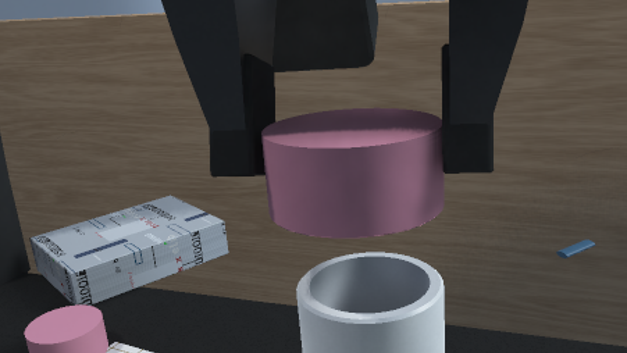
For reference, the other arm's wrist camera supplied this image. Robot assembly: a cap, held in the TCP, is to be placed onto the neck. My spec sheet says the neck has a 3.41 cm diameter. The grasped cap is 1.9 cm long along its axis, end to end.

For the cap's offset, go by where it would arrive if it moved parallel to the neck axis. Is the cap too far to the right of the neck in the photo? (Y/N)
N

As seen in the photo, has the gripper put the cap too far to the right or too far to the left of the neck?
It has put it too far to the left.

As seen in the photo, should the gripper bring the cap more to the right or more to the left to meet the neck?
It should bring it more to the right.

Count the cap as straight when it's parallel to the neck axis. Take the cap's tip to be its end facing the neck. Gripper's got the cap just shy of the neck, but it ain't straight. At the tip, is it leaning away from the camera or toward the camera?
Toward

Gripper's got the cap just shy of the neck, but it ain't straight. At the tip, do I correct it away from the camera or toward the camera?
Away

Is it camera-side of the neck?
No.
